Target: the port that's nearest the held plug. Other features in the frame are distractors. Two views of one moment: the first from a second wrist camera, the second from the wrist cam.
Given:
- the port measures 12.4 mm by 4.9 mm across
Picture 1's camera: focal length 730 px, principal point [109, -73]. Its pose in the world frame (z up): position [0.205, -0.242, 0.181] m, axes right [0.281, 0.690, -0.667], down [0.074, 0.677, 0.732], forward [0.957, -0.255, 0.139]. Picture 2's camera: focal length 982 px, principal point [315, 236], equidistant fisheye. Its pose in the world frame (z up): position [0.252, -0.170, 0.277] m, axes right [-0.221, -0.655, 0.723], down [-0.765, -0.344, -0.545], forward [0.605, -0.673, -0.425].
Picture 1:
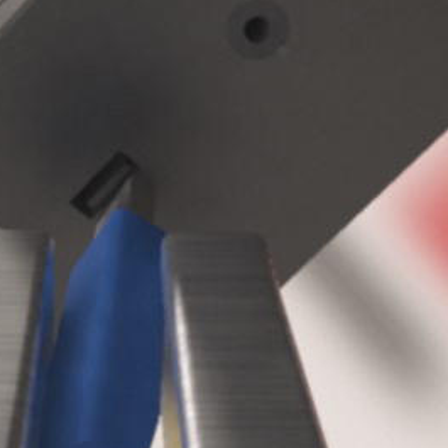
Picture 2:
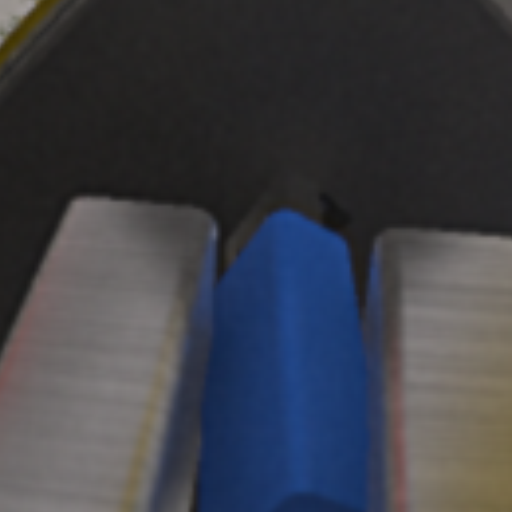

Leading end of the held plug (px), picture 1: [126, 206]
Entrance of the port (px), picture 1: [105, 185]
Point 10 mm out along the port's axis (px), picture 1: [106, 223]
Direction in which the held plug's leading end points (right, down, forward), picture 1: [0.11, -0.23, 0.97]
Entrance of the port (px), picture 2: [299, 236]
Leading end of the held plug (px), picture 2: [270, 213]
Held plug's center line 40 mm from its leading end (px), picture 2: [287, 480]
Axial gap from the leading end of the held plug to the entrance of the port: 0.9 mm
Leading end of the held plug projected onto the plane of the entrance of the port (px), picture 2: [271, 209]
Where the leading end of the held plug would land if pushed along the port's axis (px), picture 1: [126, 203]
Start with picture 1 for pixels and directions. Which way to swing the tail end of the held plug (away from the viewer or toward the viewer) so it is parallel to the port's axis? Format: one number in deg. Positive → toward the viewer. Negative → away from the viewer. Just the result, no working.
1
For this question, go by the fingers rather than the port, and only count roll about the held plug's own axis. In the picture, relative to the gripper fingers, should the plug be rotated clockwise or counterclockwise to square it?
It should be rotated counterclockwise.
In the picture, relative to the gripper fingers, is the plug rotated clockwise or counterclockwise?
It's rotated clockwise.
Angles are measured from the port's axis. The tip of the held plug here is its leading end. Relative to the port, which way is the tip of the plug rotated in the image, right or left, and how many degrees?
Right, 8 degrees
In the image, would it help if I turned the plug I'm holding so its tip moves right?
No
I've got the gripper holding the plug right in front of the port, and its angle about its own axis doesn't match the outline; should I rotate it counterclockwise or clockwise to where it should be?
Rotate it 12° clockwise.
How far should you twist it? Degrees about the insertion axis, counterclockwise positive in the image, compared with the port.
-12
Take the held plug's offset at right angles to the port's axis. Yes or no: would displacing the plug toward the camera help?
Yes
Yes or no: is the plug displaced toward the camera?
No
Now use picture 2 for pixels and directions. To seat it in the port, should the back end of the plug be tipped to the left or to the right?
left
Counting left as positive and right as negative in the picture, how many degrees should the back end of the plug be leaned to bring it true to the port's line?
8°
